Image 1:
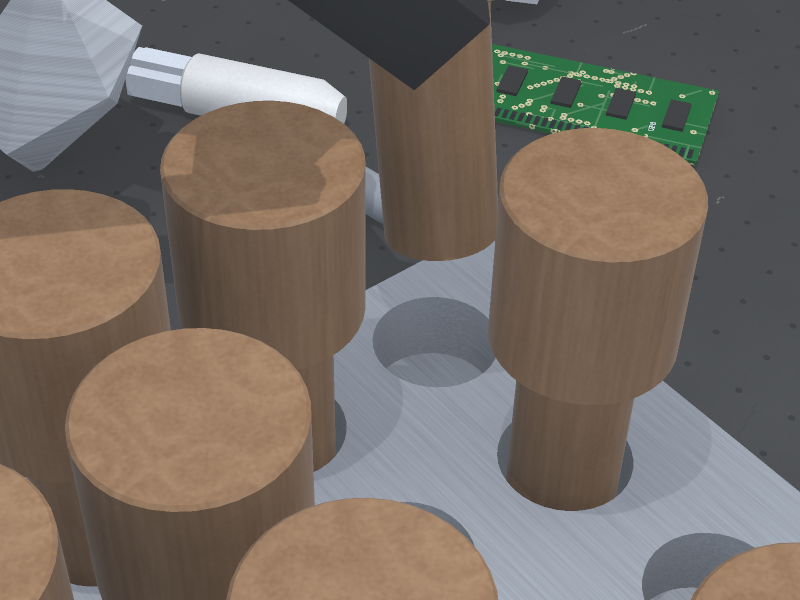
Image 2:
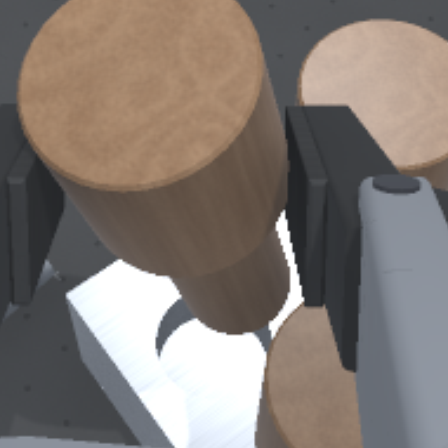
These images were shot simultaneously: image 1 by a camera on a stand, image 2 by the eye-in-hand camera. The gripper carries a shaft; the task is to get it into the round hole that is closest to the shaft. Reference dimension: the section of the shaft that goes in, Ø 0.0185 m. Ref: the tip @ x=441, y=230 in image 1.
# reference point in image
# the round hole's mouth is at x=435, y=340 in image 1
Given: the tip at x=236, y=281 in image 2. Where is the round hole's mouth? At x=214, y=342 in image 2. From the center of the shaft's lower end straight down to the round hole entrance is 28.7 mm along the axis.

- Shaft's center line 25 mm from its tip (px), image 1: x=432, y=88
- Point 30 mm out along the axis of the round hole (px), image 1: x=441, y=210
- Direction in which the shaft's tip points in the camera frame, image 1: [0.07, 0.83, 0.55]
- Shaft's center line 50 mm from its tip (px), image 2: x=175, y=153
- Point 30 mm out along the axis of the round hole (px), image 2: x=216, y=276
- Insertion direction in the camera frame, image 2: [0.02, 0.55, 0.83]
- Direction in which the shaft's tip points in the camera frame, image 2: [0.21, 0.48, 0.85]
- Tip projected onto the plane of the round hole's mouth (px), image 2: x=232, y=342
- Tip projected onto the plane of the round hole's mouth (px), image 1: x=435, y=354
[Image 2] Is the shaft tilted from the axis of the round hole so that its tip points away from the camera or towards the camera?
Away
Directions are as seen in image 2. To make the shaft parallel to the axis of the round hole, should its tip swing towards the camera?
Yes
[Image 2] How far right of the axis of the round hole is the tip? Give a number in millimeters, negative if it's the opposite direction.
3.4
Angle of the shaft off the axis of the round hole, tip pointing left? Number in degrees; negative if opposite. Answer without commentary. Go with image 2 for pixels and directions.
-11
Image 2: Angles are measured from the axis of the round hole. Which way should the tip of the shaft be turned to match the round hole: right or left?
Left
